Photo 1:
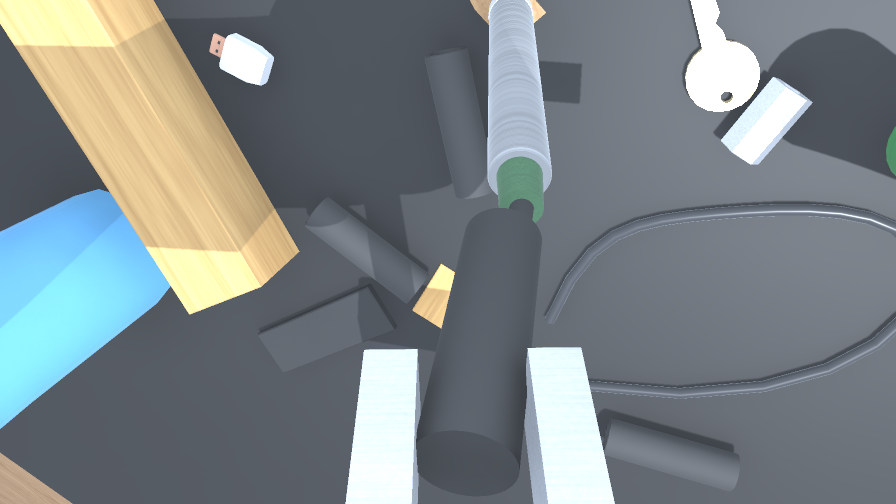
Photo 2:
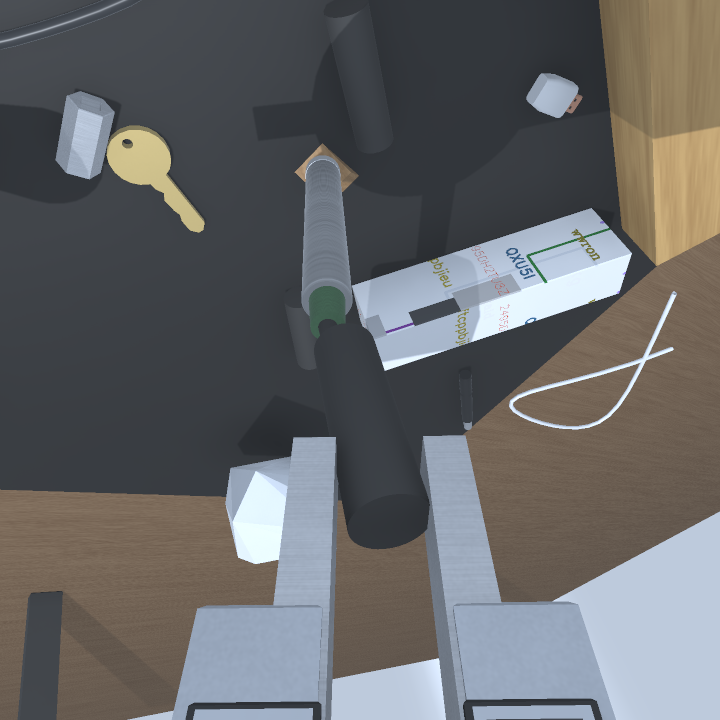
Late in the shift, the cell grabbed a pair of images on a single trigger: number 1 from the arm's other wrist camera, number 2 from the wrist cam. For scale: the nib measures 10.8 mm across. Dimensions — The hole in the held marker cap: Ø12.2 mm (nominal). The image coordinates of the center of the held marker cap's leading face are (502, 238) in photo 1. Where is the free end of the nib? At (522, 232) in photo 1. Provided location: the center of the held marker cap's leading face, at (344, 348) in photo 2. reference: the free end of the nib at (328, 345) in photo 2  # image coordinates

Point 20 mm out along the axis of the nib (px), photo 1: (526, 297)
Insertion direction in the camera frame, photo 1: [0.05, -0.62, 0.78]
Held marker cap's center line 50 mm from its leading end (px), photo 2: (385, 503)
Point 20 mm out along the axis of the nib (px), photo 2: (330, 397)
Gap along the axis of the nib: 1.8 mm
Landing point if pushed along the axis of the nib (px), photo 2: (344, 344)
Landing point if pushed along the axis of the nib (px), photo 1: (502, 233)
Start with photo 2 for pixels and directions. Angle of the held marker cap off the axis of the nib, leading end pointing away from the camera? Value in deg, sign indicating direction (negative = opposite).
0
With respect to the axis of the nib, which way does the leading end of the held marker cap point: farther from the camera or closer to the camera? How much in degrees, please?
0°
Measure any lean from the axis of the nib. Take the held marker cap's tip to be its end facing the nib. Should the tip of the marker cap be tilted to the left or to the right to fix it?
The tip should be tilted to the right.
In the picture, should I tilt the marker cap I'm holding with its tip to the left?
No
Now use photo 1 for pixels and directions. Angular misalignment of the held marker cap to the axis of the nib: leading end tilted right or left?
Right
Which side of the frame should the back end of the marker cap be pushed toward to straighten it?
Right
